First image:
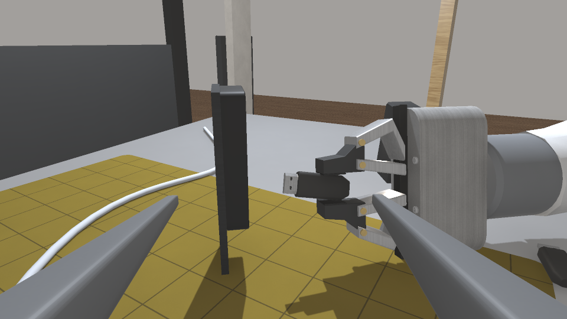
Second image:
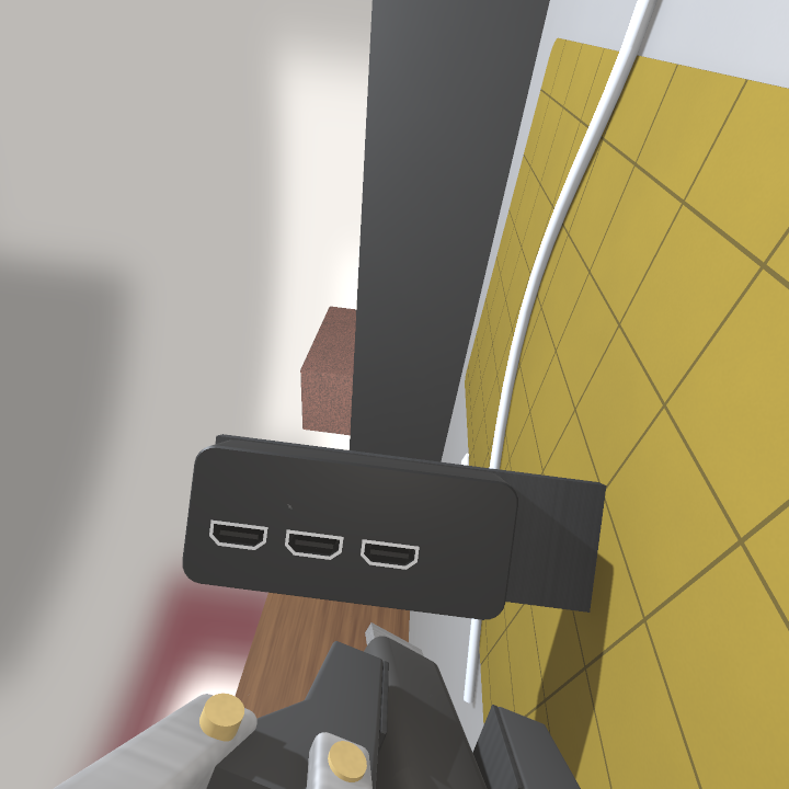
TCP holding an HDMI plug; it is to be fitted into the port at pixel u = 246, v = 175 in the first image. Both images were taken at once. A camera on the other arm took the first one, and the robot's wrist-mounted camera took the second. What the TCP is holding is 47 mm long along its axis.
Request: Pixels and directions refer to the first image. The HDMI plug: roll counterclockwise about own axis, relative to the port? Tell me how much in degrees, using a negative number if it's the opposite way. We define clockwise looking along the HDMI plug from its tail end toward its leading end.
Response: -25
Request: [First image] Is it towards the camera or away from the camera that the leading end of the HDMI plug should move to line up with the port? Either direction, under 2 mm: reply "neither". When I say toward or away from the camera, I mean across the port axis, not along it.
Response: Away
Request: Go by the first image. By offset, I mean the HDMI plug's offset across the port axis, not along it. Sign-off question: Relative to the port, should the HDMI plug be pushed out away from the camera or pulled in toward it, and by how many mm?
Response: Out away from the camera, 9.4 mm
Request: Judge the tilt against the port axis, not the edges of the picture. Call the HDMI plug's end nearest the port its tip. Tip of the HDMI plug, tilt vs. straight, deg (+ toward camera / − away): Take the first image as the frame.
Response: 4°
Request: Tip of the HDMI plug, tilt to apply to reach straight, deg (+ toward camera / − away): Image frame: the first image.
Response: -4°
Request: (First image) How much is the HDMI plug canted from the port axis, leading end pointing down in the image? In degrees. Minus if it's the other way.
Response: -8
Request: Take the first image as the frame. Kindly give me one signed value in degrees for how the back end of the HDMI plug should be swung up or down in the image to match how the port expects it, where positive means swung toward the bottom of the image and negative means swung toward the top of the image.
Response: -8°
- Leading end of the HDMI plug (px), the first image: (284, 182)
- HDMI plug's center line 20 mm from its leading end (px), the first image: (311, 185)
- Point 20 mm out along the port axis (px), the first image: (274, 174)
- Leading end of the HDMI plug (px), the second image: (391, 644)
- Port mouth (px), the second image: (389, 555)
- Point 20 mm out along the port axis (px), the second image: (388, 586)
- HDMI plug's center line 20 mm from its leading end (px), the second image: (407, 707)
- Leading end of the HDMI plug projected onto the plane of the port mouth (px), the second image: (392, 594)
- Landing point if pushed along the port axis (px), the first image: (247, 185)
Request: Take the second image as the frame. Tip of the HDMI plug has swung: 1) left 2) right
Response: 1
